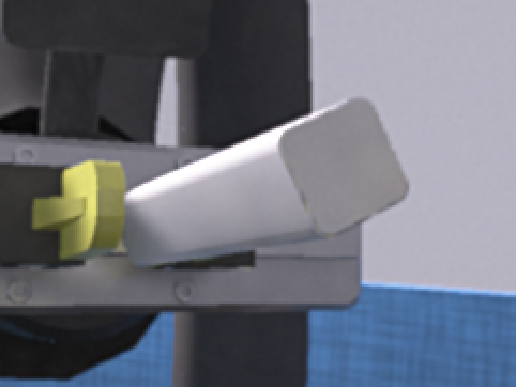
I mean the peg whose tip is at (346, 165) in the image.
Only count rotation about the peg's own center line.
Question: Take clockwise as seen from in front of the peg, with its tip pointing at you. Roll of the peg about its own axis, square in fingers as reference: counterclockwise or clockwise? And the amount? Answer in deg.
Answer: counterclockwise, 27°
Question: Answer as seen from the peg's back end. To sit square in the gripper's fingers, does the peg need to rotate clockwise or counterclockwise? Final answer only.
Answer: counterclockwise
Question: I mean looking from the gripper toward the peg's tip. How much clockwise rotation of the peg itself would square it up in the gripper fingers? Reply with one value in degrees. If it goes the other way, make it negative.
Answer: -27
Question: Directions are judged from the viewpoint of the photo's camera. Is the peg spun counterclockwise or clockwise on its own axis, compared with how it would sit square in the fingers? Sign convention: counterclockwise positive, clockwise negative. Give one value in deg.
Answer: 27
